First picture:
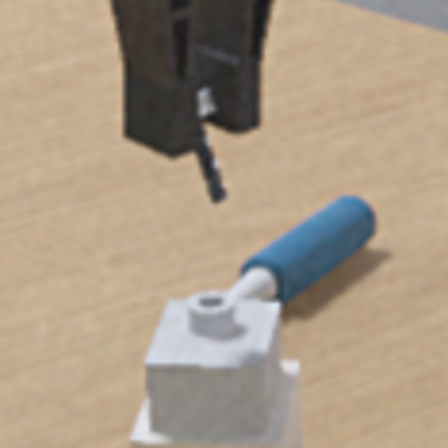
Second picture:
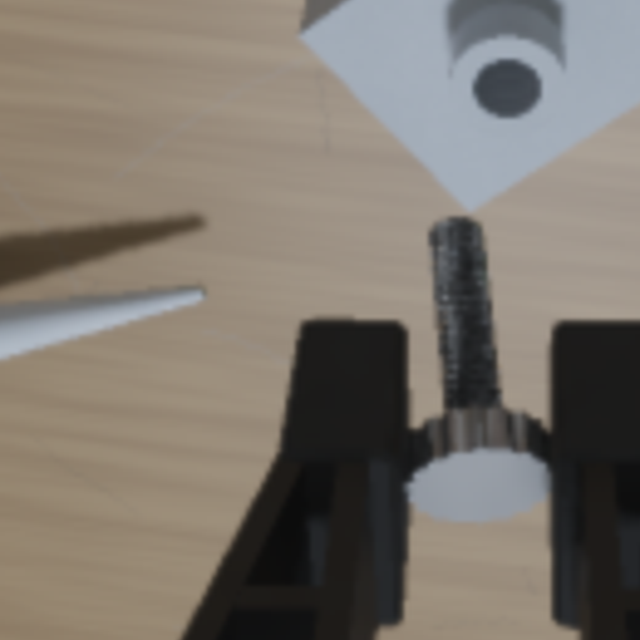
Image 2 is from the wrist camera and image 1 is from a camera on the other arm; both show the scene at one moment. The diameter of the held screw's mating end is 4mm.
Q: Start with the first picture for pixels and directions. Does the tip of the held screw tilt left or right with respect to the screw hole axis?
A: right

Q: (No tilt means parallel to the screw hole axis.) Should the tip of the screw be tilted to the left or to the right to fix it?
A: The tip should be tilted to the left.

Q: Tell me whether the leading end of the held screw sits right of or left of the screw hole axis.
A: right

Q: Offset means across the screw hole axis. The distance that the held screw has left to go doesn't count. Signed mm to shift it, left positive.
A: 2.9 mm

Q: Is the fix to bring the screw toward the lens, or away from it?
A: Toward the lens, 2.2 mm.

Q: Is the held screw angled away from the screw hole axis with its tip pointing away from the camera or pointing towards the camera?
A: towards

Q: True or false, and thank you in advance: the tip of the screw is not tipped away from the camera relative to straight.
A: True

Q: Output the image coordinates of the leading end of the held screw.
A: [220, 201]

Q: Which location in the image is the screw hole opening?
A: [210, 301]

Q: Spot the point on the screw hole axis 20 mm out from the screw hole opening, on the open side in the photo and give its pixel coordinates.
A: [205, 204]

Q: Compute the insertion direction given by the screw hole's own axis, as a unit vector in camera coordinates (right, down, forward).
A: [0.06, 0.93, 0.36]

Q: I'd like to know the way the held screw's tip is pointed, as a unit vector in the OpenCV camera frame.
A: [0.32, 0.93, 0.20]

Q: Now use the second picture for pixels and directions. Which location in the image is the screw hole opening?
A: [507, 88]

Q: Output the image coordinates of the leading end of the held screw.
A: [456, 231]

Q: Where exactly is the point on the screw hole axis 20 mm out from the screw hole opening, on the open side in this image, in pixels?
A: [507, 239]

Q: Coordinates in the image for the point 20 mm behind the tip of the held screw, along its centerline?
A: [480, 479]

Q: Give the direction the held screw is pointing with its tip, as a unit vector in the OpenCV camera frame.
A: [-0.09, -0.76, 0.65]

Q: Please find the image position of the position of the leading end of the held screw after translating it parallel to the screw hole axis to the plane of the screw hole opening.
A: [462, 84]

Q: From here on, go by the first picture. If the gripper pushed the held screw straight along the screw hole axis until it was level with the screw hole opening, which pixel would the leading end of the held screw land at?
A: [225, 296]
